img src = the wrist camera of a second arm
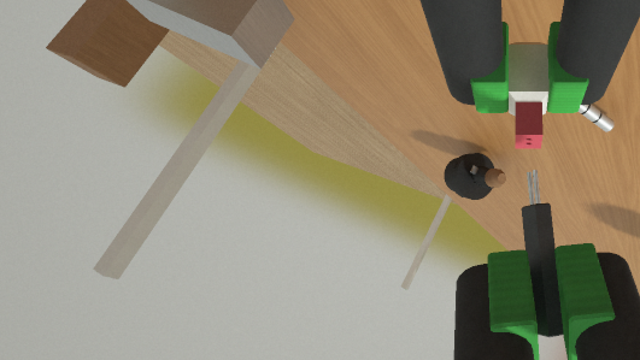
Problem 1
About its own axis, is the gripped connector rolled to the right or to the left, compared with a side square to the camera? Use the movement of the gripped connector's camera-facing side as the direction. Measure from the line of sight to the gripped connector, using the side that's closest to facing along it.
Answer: Right
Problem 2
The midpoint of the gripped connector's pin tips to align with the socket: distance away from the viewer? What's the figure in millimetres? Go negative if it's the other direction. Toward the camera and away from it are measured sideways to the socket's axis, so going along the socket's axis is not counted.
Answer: 6.6
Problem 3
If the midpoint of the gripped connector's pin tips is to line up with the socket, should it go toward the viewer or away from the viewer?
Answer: Away
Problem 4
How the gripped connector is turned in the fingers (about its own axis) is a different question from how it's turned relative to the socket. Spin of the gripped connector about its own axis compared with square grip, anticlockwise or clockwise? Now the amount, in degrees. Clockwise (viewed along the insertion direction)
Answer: Can't tell exactly from this view: somewhere between 36.0° clockwise and 3.0° clockwise. I'd look again from closer, or from another side.
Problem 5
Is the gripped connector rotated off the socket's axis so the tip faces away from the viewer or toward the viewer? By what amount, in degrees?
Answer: 10.4° toward
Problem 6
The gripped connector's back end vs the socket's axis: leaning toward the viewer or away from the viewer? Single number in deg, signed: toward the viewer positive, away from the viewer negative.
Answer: -10.4
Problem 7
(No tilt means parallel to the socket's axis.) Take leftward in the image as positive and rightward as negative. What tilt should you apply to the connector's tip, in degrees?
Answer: -5.2°
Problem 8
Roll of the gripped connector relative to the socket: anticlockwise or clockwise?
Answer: Clockwise
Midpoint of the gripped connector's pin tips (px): x=531, y=171
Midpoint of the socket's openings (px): x=528, y=141
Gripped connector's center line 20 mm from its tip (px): x=542, y=269
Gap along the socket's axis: 9.2 mm
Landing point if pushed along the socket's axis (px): x=531, y=130
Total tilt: 11.6°
